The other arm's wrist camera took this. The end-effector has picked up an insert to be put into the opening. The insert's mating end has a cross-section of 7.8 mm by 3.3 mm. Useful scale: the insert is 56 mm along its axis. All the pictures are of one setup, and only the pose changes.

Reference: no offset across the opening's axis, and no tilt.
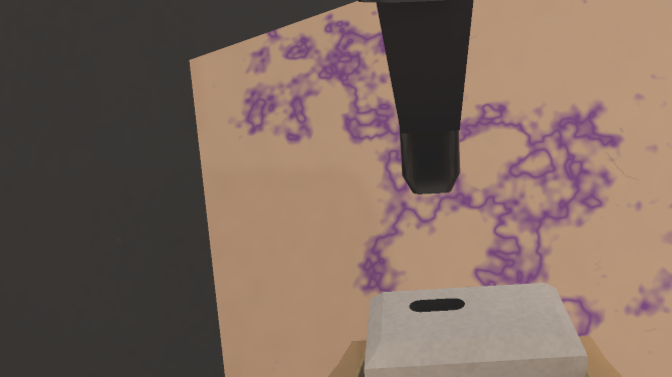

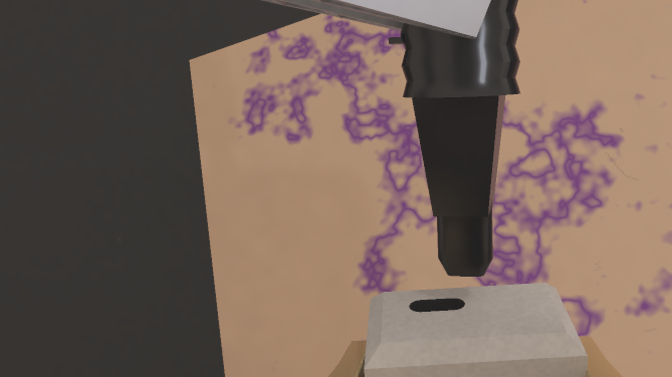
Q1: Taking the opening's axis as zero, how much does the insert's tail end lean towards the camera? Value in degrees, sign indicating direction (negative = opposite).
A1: -9
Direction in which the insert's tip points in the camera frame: [0.03, 0.99, 0.15]
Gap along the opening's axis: 4.5 mm

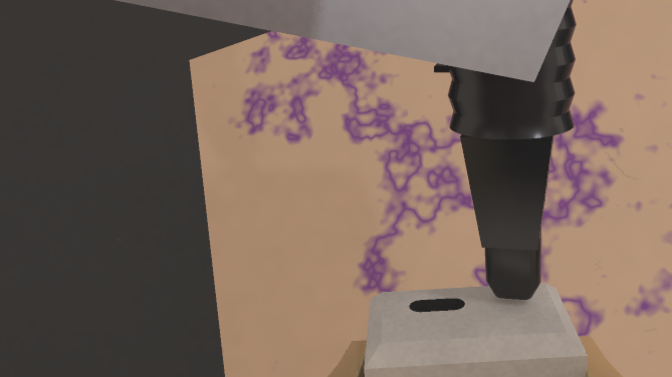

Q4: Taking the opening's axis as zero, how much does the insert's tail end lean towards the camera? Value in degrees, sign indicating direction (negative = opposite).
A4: +2
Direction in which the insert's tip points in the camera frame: [0.06, 0.94, 0.34]
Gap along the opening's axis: 1.1 mm

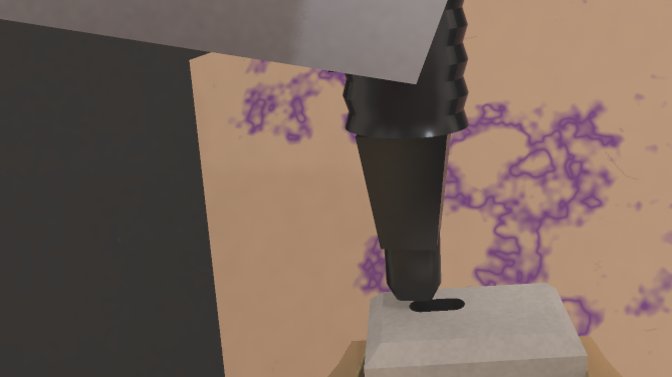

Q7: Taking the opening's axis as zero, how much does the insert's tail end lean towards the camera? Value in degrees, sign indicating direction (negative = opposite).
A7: +1
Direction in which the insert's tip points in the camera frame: [0.03, 0.94, 0.33]
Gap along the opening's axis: 1.7 mm

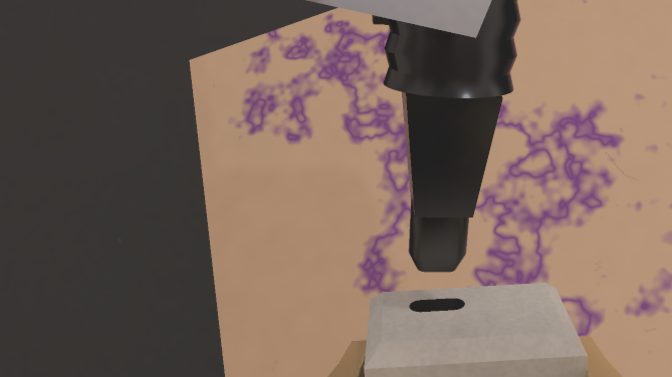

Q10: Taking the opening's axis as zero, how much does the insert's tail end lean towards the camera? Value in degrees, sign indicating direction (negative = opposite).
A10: +2
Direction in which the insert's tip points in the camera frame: [-0.05, 0.94, 0.34]
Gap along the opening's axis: 7.2 mm

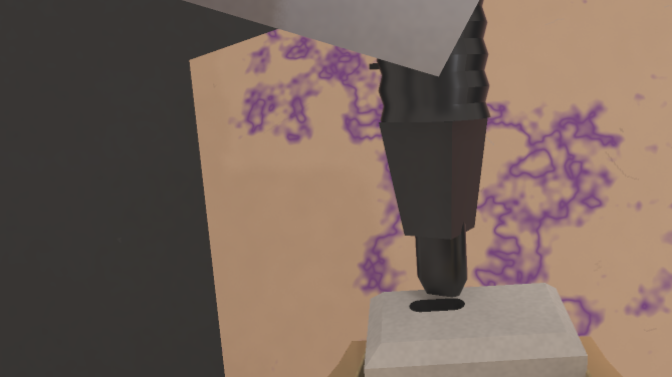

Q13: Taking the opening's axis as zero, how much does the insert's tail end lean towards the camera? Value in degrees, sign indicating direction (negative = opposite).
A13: -10
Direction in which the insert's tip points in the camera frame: [0.05, 0.99, 0.15]
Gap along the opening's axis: 1.2 mm

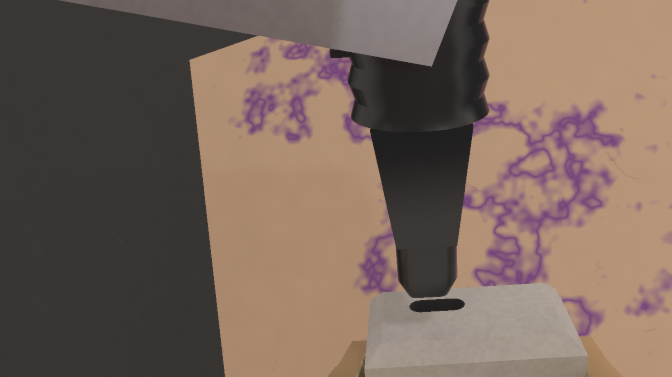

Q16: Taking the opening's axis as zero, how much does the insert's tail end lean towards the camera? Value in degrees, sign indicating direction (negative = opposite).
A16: +7
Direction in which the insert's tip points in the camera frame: [0.04, 0.90, 0.43]
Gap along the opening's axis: 5.4 mm

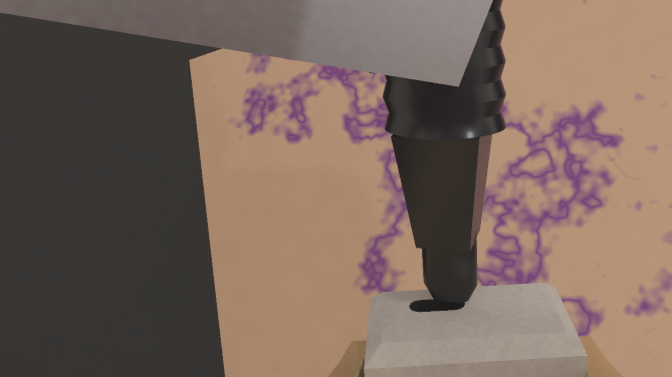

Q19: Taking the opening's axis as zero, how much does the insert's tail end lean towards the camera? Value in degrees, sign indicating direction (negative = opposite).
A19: 0
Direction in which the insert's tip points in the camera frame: [0.04, 0.95, 0.32]
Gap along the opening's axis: 1.1 mm
